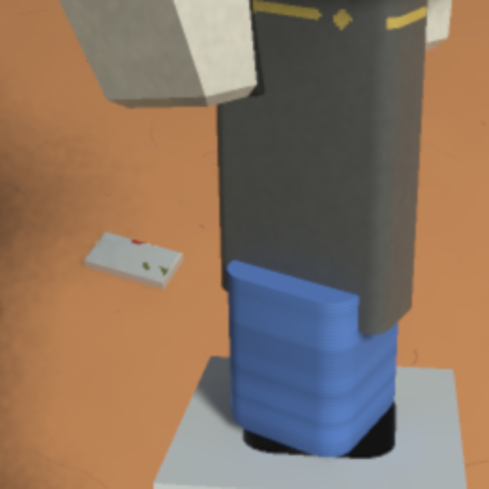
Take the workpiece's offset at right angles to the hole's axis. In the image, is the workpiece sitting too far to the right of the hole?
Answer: No
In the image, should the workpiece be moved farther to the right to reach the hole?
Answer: Yes
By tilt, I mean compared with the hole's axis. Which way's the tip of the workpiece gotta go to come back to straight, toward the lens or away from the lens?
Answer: Toward
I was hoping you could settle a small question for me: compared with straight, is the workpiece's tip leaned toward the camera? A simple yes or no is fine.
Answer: No
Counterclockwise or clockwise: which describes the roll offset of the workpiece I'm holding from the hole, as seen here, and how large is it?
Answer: Clockwise, 26°.
